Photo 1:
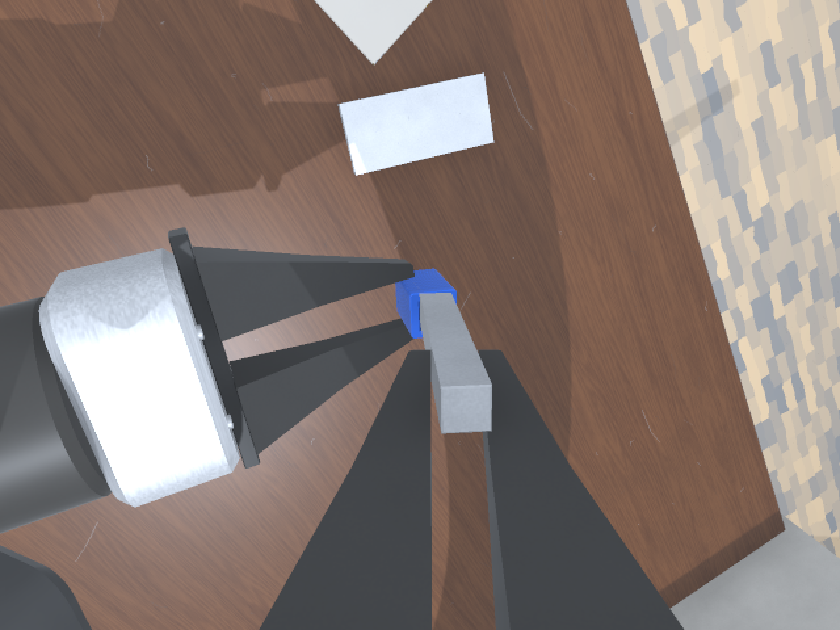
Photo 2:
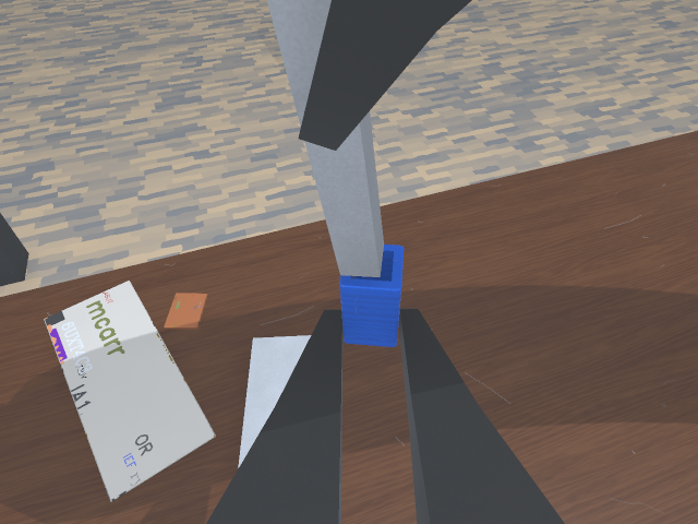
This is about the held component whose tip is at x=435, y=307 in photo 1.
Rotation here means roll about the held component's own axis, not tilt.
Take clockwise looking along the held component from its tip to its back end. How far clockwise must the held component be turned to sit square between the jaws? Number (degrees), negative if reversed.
-1
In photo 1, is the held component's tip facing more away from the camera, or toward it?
away
